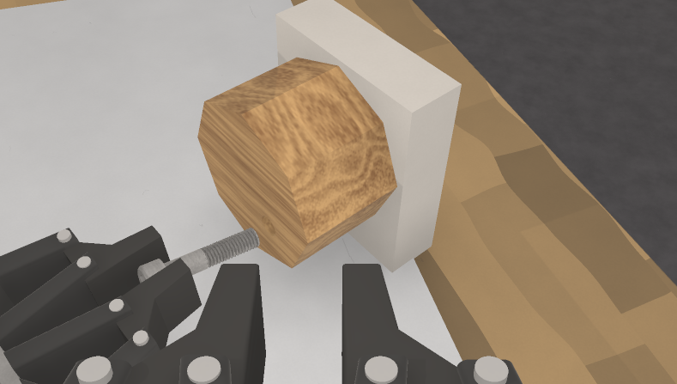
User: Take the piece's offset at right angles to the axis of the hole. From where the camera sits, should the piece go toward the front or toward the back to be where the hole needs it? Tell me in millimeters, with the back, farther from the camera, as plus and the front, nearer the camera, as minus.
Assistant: -3 mm
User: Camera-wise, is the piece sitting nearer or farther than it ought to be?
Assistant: farther
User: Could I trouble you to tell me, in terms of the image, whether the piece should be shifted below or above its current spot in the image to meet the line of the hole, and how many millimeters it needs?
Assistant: Above, 1 mm
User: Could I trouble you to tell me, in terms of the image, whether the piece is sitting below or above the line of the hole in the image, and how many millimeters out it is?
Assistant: Below, 1 mm
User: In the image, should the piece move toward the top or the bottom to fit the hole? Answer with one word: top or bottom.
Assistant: top
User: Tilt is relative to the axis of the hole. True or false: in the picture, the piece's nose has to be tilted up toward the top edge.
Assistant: True
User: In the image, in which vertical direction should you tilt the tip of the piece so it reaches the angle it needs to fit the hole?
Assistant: Up
